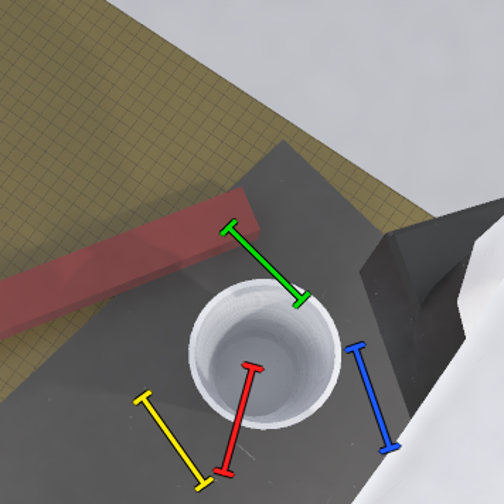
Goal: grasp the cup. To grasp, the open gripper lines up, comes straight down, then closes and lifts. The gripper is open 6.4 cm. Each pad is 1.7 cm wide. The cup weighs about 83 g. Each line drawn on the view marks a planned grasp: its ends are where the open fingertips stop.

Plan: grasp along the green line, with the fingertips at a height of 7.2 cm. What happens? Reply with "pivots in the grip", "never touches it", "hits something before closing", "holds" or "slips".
hits something before closing
